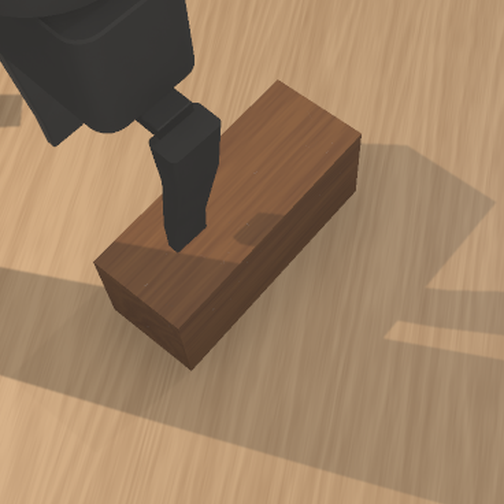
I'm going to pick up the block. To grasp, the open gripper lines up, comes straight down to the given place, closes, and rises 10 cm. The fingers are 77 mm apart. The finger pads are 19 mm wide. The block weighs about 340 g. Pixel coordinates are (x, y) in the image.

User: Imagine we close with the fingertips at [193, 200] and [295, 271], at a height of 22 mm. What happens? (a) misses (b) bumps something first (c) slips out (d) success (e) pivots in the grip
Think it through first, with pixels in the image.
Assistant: Way in: clear.
The fingers overlap it by 39 mm from their tips.
Width at the pads: 60 mm
Once gripped, the pads press on it head-on.
Weight: about 340 g
Center of mass: [235, 223], 1 mm horizontally from the middle of where it's gripped
The pads can hold that.
Answer: d
